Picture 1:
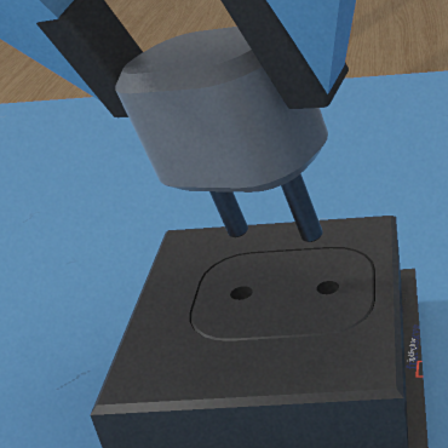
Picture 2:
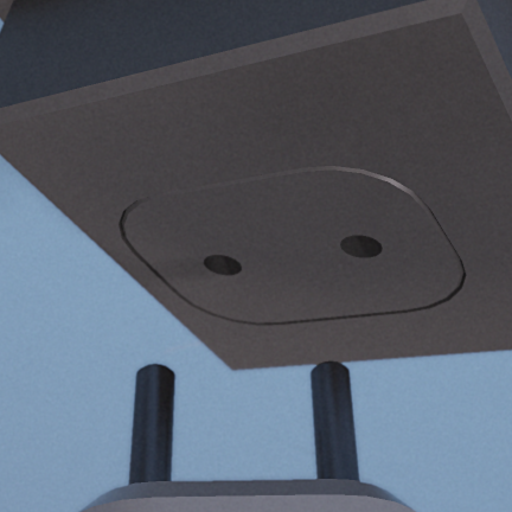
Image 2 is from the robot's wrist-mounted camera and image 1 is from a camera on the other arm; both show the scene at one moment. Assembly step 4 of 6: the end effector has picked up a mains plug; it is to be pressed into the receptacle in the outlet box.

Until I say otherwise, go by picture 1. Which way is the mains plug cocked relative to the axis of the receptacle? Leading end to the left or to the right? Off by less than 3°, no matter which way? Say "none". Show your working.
Leading end at (275, 235)
30 mm back along its center line: (220, 102)
If it were straight, that would be at (251, 97)
The difference has a component of 31.5 px to the left
At about 5.51 px/mm, that's 31.5 / 5.51 = 5.7 mm
Its tail end leans asin(5.7 / 30) = 11° that way, so its leading end points to the right
=> Right

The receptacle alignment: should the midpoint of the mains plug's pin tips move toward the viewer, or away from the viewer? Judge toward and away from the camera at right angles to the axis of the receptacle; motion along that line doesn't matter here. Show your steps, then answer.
Picture 1: leading end at (275, 235), receptacle at (284, 290)
Picture 2: leading end at (242, 369), receptacle at (289, 256)
Let g be the gap along the axis, d the offset away from picture 1's camera, and s the offset to the right in picture 1
s ≈ 0.0 mm
In picture 1 it looks 11.3 mm out along the axis: 0.81 g + 0.59 d = 11.3
In picture 2 it looks -3.0 mm across the axis (right is positive): 0.67 d - 0.74 s = -3.0
Solving: g = 17.2 mm, d = -4.5 mm
=> Away

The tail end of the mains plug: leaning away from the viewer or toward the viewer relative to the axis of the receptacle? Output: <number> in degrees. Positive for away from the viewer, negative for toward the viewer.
3

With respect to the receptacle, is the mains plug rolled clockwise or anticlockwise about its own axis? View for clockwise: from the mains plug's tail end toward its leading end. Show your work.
Across its leading end, its midline runs from (269, 241) to (280, 229)
Matched to the receptacle, that would run from (273, 240) to (276, 229)
So it's rolled about 28° clockwise
=> Clockwise
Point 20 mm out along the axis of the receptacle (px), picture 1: (270, 212)
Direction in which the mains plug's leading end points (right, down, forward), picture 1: [0.28, 0.82, 0.49]
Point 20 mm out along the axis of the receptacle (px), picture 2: (263, 410)
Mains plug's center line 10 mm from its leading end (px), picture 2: (243, 456)
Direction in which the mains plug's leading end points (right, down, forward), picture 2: [-0.01, -0.76, 0.65]
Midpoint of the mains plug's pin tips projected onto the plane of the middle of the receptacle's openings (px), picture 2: (266, 238)
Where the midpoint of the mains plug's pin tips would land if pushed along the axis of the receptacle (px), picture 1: (286, 302)
